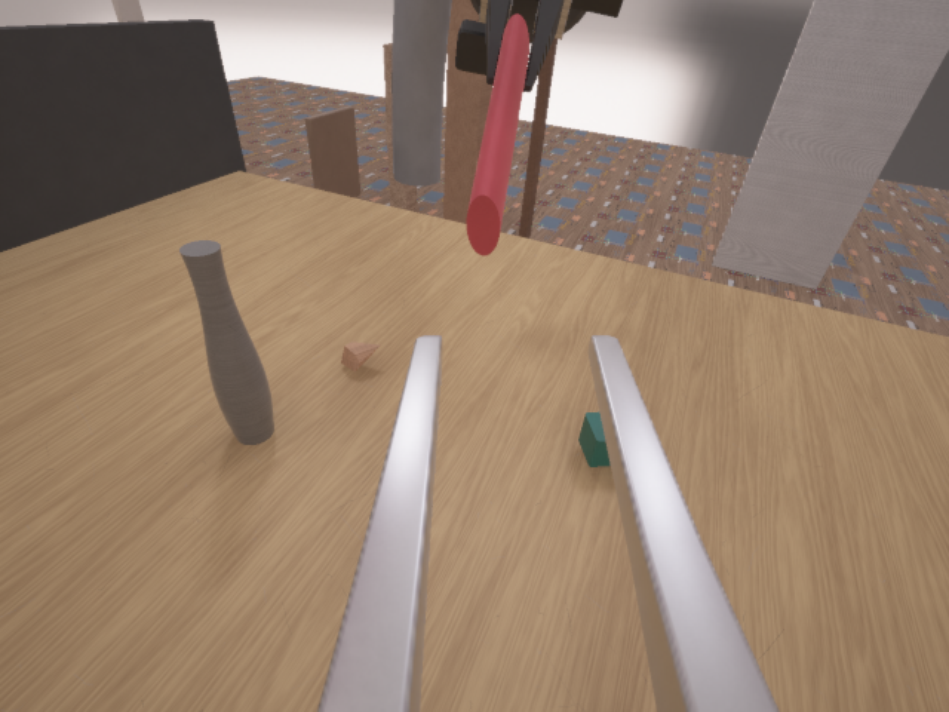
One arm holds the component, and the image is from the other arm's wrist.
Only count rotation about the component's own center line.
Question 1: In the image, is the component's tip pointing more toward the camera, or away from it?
Toward
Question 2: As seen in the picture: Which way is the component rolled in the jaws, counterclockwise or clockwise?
Counterclockwise
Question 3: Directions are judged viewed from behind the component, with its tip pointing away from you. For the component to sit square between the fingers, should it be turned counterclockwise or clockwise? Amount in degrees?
Counterclockwise, 6 degrees
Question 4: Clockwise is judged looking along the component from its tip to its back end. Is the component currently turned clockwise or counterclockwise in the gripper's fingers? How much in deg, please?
Counterclockwise, 6 degrees
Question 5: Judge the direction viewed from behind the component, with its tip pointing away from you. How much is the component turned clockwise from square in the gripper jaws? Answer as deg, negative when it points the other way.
+6
